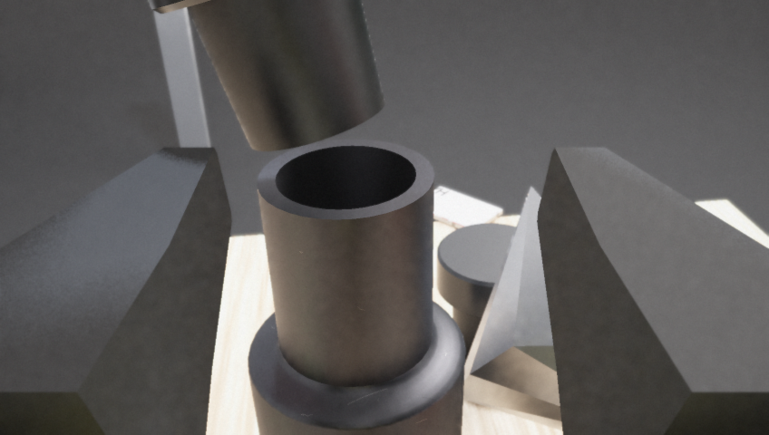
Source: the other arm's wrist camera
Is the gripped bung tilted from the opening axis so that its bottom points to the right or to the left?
Right

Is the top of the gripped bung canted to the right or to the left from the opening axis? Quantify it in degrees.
14° left
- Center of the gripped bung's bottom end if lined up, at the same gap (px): (341, 108)
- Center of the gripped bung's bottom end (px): (317, 122)
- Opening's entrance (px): (345, 174)

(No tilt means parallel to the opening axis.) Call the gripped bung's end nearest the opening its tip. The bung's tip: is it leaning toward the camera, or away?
toward

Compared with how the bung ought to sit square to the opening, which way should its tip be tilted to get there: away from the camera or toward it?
Away from the camera
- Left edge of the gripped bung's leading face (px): (250, 143)
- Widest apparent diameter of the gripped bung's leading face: 141 px
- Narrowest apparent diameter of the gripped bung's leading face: 33 px
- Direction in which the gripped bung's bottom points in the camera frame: [0.28, 0.88, 0.39]
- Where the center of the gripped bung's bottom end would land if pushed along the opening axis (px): (323, 190)
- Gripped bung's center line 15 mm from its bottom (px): (288, 38)
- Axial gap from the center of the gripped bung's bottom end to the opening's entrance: 1.36 cm
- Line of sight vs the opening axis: 63°

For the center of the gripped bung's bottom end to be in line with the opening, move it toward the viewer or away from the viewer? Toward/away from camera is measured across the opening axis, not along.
Away

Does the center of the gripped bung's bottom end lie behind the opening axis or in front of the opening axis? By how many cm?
0.60 cm in front
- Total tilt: 16°
